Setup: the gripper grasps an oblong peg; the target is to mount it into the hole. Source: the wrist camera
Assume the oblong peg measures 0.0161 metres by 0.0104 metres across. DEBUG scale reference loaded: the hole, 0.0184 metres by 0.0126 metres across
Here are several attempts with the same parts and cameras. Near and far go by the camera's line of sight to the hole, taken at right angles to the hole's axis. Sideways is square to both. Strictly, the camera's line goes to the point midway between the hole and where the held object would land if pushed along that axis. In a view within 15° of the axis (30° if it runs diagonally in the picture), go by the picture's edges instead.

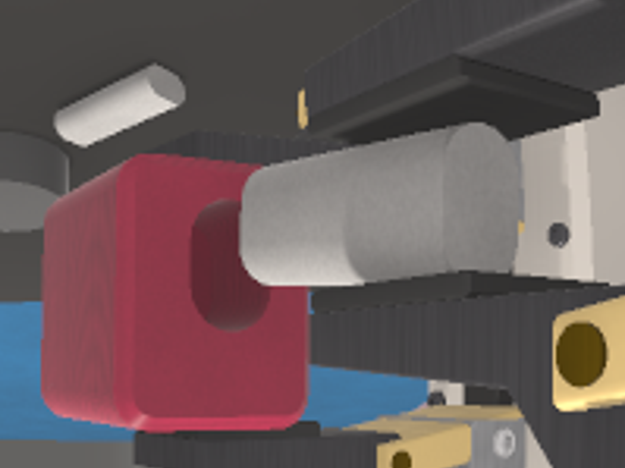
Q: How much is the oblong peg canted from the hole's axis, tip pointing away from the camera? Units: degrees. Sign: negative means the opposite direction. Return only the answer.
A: 1
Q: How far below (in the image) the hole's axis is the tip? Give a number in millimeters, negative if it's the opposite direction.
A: -3.8
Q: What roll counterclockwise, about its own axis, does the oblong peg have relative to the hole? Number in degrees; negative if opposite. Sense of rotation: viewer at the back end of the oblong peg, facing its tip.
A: 0
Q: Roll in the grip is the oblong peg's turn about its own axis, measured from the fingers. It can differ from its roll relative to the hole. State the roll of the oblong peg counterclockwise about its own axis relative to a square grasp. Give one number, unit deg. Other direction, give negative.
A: 0
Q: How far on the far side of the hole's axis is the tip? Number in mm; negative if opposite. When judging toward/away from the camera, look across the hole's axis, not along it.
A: 4.6
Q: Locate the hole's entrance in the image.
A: (231, 264)

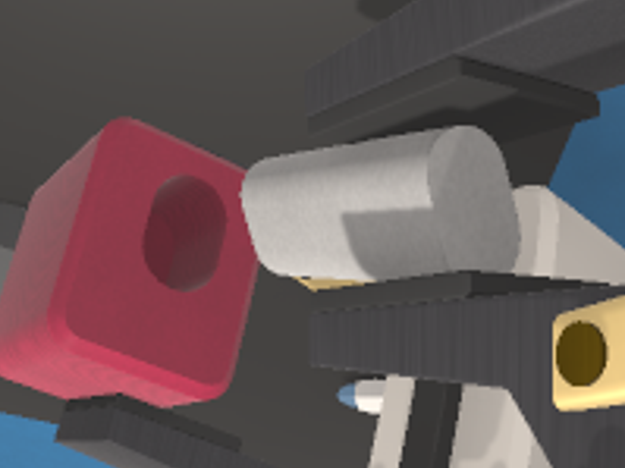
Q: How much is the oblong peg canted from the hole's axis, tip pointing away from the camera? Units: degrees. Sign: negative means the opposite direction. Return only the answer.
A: 10
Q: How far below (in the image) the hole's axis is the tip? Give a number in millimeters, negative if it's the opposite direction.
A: 4.1
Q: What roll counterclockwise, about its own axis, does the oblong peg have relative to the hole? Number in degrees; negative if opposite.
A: 40
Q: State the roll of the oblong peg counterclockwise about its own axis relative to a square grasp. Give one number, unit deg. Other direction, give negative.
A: 21
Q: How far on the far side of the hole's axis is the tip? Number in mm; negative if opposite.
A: 4.4
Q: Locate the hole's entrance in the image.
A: (185, 232)

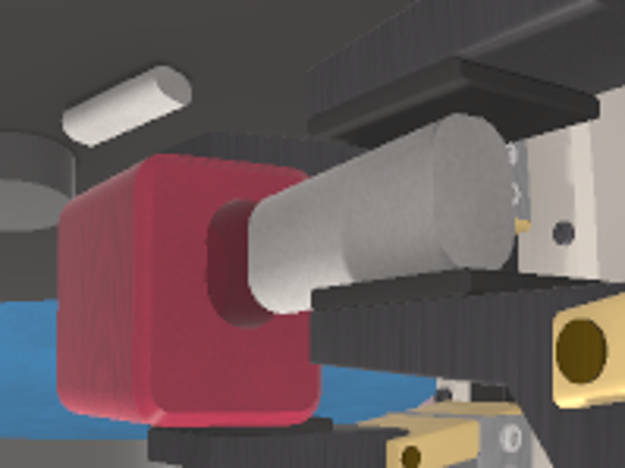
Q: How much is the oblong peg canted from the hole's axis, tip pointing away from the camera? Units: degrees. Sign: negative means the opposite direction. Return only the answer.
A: 3
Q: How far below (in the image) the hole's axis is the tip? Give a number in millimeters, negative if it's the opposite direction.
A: -0.2
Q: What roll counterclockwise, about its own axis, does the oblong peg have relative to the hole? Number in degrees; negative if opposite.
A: -2
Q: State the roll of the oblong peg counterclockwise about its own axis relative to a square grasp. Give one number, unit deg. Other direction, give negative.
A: -2
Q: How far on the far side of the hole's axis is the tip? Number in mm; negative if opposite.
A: 1.8
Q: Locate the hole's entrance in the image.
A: (246, 263)

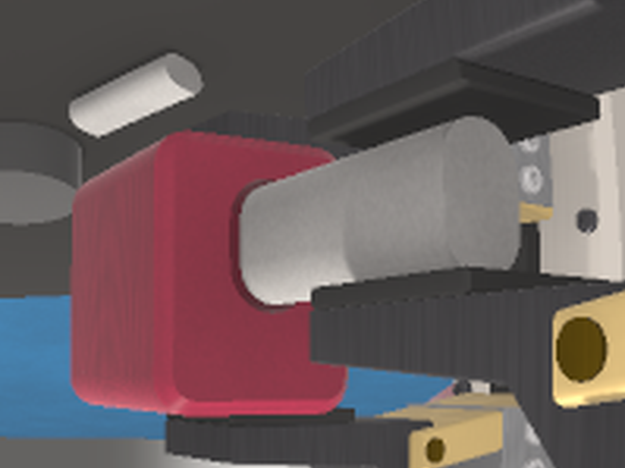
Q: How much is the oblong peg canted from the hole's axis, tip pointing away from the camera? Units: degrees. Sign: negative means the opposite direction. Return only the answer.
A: 0
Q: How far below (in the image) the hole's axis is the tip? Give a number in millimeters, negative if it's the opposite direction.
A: 0.0
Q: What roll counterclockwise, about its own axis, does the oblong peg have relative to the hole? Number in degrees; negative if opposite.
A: 0
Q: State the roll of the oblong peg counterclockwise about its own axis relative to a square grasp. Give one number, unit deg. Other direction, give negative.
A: 0
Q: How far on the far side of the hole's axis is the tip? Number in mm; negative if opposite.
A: 0.0
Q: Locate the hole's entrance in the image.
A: (271, 245)

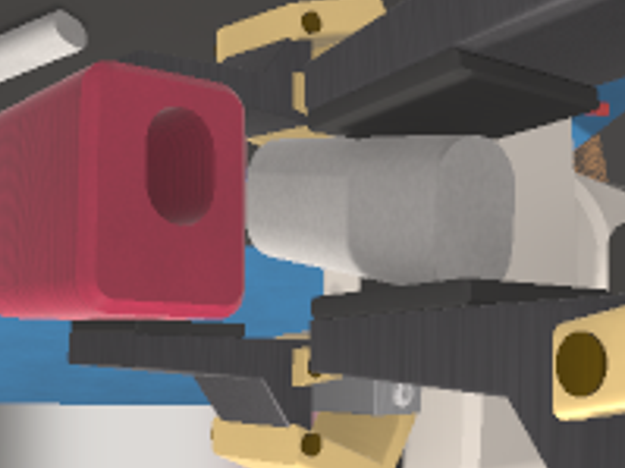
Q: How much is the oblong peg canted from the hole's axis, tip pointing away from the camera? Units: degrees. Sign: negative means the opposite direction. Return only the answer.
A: 15
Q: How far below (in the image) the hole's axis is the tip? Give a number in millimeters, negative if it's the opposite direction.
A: 7.8
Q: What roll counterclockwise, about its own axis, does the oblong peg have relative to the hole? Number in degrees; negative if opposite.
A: 5
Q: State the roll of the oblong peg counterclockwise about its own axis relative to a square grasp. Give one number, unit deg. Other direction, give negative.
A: 3
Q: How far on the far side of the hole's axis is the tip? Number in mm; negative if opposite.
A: 0.8
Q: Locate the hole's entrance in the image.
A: (181, 165)

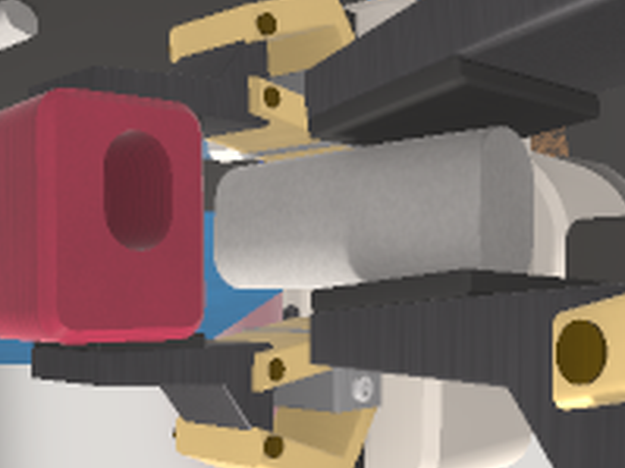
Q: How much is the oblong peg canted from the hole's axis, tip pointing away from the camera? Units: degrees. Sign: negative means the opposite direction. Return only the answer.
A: 0
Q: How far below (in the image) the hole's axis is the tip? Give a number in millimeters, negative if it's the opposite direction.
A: 7.2
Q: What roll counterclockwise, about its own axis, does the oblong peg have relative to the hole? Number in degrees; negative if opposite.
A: -5
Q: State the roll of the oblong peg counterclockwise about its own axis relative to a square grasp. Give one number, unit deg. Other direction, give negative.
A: -2
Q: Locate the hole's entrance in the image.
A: (138, 190)

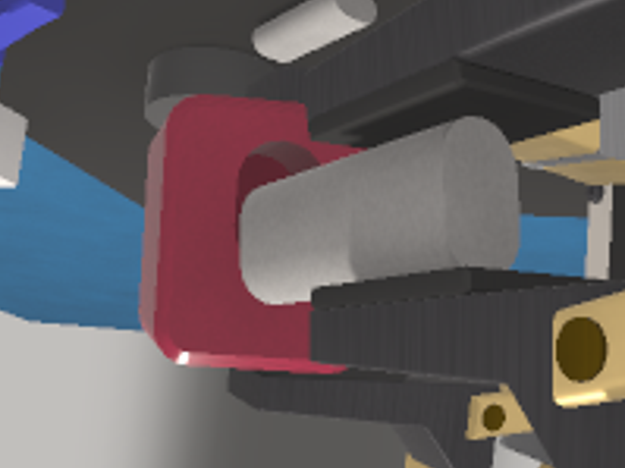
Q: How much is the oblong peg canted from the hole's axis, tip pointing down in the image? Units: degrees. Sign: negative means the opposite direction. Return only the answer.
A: 7
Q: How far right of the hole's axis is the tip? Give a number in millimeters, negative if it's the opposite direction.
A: -1.6
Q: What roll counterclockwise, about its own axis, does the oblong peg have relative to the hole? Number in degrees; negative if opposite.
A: 2
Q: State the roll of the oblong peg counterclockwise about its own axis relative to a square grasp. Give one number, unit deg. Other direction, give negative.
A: 0
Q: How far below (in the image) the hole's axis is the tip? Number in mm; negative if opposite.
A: 5.3
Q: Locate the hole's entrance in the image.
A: (280, 206)
